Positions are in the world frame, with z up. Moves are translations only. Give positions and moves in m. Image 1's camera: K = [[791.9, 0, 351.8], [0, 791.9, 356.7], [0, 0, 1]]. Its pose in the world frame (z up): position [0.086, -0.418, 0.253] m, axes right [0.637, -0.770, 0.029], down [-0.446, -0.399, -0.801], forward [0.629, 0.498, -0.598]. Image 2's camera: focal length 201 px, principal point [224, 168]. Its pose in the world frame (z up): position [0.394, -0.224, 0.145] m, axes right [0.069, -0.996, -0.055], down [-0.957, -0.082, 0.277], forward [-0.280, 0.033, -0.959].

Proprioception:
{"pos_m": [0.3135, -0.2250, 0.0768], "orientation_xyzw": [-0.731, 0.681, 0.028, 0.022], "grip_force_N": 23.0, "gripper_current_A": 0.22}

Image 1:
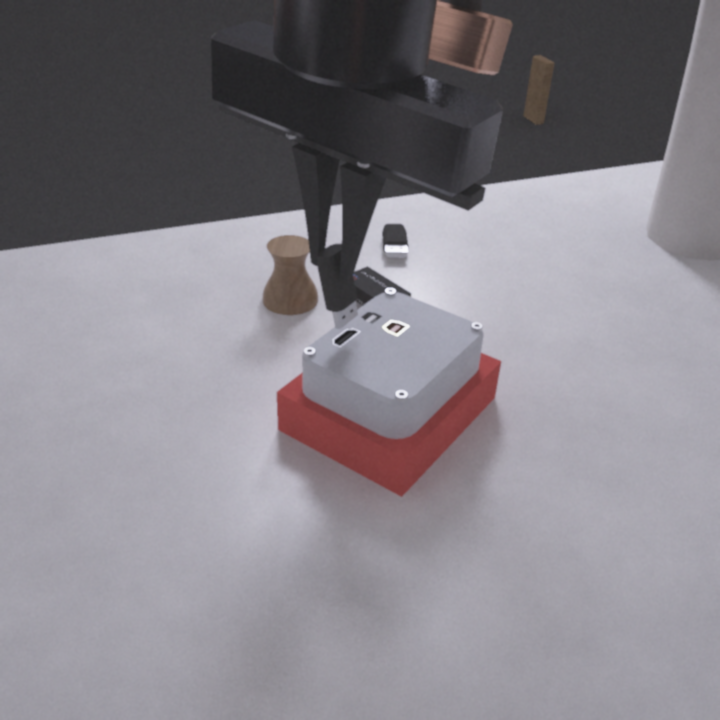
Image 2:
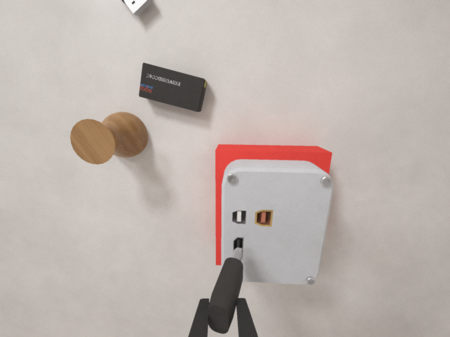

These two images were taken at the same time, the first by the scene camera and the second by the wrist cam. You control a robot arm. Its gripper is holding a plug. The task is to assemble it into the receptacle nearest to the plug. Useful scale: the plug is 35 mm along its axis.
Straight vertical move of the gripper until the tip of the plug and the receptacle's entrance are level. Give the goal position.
[0.3135, -0.2250, 0.0686]
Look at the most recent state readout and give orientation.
[-0.731, 0.681, 0.028, 0.022]
